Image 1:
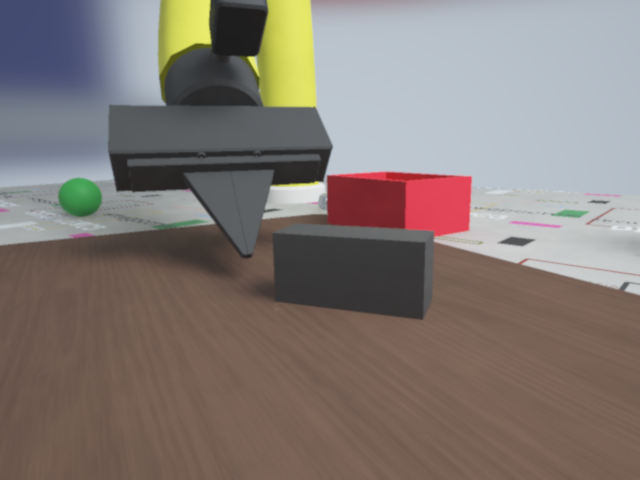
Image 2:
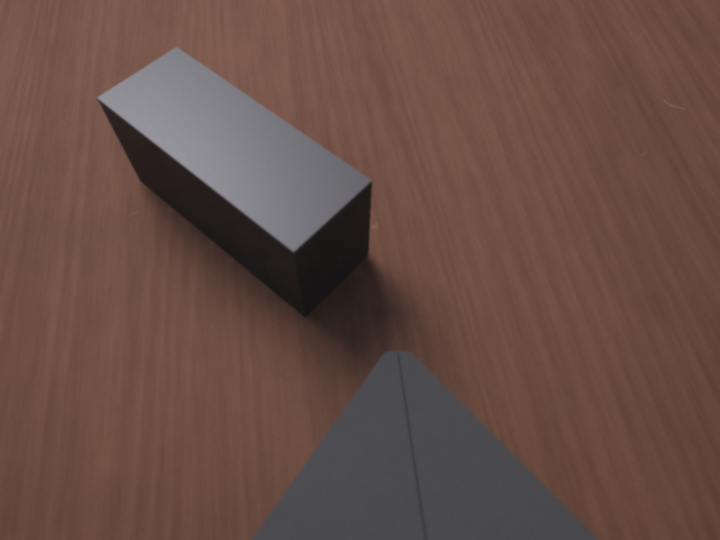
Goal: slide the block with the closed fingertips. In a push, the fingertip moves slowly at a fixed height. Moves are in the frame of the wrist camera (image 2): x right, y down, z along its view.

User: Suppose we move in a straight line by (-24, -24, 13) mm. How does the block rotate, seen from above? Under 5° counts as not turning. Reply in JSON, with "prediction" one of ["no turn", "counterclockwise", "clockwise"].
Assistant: {"prediction": "no turn"}
